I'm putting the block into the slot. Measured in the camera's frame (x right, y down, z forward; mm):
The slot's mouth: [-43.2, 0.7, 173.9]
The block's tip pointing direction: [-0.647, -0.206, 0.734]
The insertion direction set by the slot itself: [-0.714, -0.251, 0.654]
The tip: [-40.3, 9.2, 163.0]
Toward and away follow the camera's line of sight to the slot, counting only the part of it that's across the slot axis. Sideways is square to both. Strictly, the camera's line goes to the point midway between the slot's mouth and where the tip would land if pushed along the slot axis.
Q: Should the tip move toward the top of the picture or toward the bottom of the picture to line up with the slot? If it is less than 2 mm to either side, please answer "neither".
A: up
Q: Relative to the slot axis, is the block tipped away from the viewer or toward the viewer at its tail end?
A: toward
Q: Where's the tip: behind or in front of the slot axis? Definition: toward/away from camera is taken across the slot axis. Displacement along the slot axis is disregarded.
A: in front
